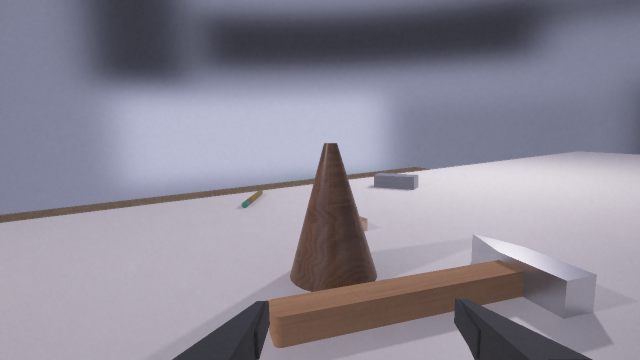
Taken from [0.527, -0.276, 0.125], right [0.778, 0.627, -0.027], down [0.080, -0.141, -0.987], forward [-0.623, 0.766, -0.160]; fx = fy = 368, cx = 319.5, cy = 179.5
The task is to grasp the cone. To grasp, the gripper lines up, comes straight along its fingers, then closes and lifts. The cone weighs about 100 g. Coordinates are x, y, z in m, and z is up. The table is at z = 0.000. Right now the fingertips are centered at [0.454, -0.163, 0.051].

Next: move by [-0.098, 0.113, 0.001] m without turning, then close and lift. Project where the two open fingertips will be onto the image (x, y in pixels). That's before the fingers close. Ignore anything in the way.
[288, 214] and [379, 212]

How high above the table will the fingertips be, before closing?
0.052 m

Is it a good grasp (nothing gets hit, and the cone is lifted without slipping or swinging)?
Yes.

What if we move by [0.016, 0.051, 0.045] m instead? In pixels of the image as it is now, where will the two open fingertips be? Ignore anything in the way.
[370, 183] and [531, 179]

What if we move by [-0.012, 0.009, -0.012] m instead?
[266, 321] and [432, 320]
